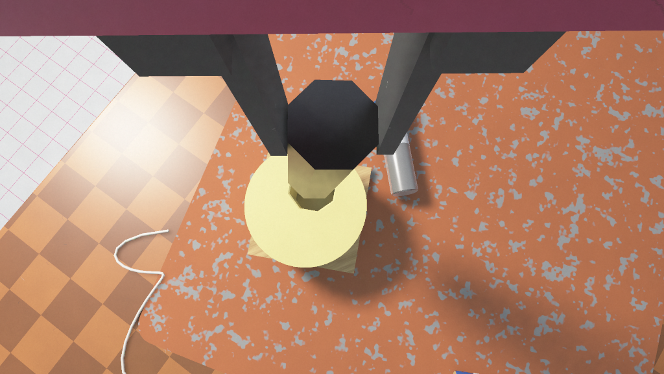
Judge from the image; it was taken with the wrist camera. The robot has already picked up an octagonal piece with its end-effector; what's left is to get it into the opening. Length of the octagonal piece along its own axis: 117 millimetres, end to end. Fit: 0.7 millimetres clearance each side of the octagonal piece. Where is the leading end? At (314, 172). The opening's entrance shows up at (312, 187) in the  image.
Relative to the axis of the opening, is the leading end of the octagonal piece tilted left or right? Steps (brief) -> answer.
Leading end at (314, 172)
50 mm back along its center line: (320, 158)
If it were straight, that would be at (308, 155)
The difference has a component of 11.7 px right
At about 1.97 px/mm, that's 11.7 / 1.97 = 5.9 mm
Its tail end leans asin(5.9 / 50) = 7° that way, so its leading end points left
=> Left

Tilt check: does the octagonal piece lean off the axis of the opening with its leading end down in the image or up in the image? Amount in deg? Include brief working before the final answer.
Leading end at (314, 172)
50 mm back along its center line: (320, 158)
If it were straight, that would be at (308, 155)
The difference has a component of 2.0 px down in the image
At about 1.94 px/mm, that's 2.0 / 1.94 = 1.0 mm
Its tail end leans asin(1.0 / 50) = 1° that way, so its leading end points up in the image
=> Up, 1 degree

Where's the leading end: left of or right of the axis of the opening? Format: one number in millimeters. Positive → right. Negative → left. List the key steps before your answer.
Leading end at (314, 172), opening at (312, 187)
Gap along the axis ≈ 64.0 mm
Pushed straight in, it lands at (319, 186)
Its miss has a component of 6.5 px right
Scale that way ≈ 1.3 px/mm
Offset = 6.5 / 1.3 = 5.0 mm
=> 5.0
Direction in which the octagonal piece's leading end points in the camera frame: [-0.10, 0.11, 0.99]
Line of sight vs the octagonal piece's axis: 9 degrees
